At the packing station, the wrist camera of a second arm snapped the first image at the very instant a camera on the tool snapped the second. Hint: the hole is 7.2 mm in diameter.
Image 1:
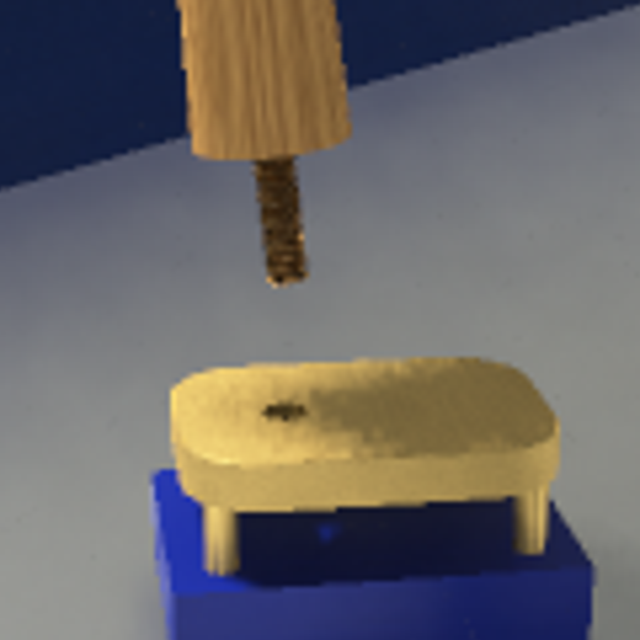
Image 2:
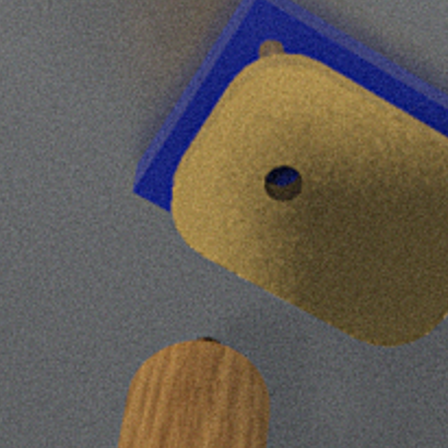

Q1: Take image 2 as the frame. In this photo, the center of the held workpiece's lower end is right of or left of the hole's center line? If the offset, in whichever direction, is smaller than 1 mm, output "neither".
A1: Left

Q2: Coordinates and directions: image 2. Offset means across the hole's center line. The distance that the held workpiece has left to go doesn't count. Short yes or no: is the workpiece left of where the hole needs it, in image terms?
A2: Yes

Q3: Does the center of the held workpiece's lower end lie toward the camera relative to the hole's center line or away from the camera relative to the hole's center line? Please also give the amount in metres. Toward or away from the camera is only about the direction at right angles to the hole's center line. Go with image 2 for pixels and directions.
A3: Away, 0.017 m

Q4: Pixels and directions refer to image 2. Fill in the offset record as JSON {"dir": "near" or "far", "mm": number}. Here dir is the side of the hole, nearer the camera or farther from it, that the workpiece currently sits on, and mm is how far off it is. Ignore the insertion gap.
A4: {"dir": "far", "mm": 17}

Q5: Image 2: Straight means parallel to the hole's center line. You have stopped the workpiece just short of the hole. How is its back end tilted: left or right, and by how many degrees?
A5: Left, 3°

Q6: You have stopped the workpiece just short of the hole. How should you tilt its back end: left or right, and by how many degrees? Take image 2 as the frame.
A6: Right, 3°

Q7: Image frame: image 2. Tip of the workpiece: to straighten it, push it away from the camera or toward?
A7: Toward

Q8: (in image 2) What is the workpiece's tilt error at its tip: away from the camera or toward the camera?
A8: The tip is off by 5° away from the camera.
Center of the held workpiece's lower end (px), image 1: (287, 279)
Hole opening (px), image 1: (285, 411)
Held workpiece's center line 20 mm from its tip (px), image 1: (271, 134)
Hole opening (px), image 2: (283, 183)
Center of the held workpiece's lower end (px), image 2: (206, 352)
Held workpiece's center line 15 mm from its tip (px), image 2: (200, 394)
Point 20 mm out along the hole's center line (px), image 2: (290, 228)
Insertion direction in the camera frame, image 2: [-0.08, -0.26, 0.96]
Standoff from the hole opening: 0.029 m
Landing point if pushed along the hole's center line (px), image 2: (207, 275)
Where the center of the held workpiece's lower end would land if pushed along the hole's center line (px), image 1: (289, 469)
